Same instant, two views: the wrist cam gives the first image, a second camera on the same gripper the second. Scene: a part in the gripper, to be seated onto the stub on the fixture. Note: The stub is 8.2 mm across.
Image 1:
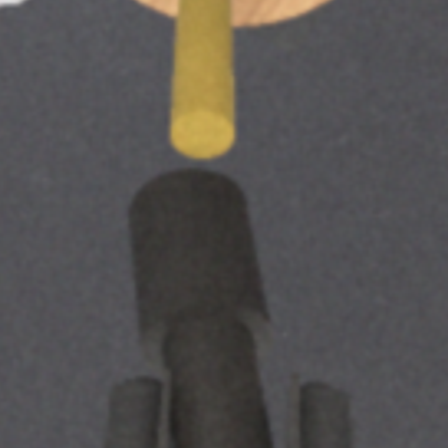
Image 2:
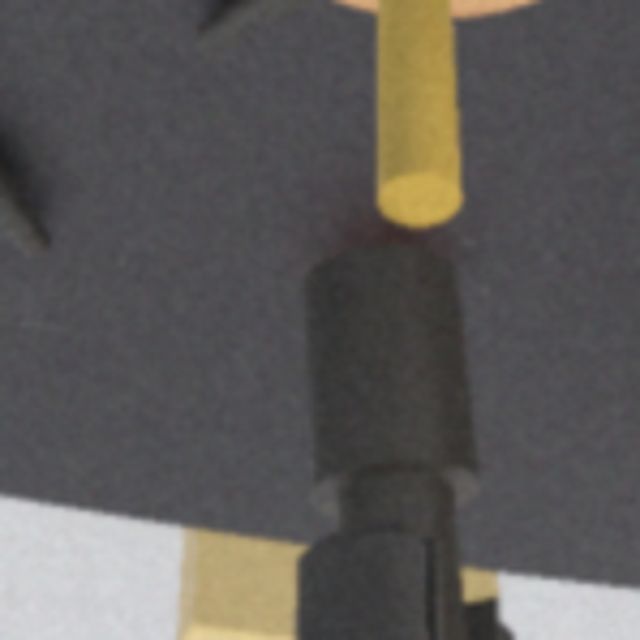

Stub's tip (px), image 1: (202, 135)
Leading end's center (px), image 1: (187, 210)
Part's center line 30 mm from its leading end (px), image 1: (217, 411)
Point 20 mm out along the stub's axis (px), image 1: (200, 251)
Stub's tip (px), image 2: (419, 199)
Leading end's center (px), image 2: (380, 282)
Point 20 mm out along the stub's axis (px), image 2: (424, 372)
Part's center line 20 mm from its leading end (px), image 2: (395, 481)
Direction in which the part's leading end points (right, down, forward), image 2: [-0.07, -0.87, 0.49]
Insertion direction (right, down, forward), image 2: [-0.01, -0.81, 0.58]
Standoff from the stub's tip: 10 mm
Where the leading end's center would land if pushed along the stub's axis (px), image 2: (379, 199)
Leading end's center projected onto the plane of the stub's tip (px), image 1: (188, 154)
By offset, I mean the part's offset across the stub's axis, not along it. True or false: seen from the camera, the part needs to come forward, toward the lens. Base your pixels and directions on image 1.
True
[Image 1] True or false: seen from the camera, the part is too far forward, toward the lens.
False
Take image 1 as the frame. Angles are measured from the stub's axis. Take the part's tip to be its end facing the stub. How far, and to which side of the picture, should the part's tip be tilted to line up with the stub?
7° to the right
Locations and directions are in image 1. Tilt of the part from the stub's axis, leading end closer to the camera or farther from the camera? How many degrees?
Farther, 1°
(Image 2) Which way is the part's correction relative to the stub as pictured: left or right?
Right
